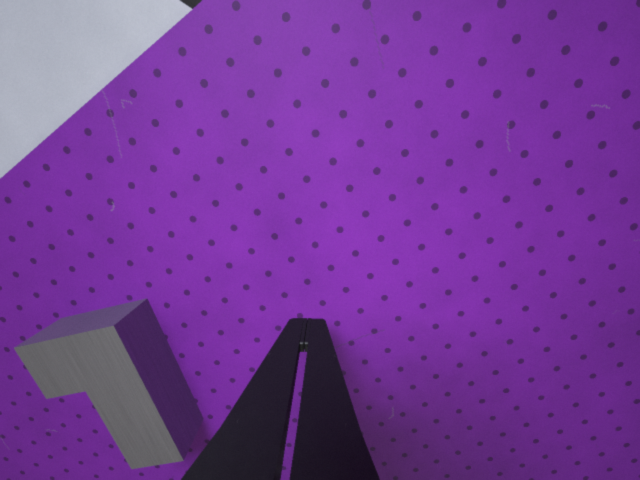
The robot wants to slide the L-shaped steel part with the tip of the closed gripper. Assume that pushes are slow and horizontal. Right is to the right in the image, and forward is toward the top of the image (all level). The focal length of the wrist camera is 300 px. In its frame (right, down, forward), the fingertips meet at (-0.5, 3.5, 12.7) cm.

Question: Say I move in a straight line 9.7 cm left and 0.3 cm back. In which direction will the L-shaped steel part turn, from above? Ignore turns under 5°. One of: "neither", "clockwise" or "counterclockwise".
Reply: counterclockwise
